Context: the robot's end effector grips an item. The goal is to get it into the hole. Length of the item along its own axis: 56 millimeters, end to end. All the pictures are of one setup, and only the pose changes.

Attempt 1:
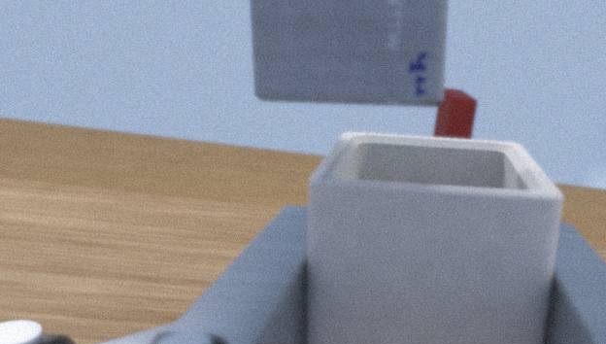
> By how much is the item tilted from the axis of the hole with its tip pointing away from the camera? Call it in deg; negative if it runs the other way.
1.0

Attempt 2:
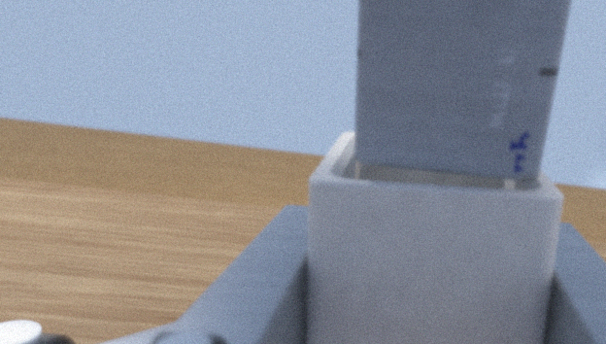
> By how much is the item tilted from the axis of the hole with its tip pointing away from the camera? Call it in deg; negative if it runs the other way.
10.4

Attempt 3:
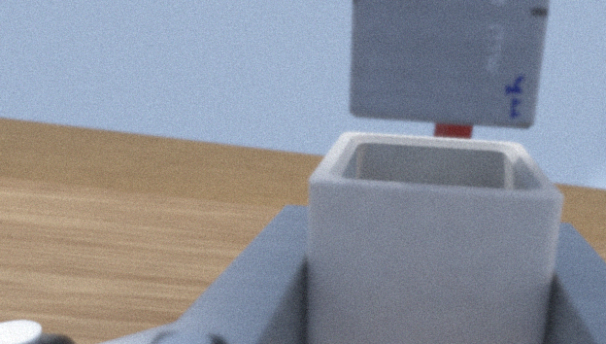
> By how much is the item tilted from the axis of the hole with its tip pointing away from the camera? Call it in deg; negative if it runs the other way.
-0.1
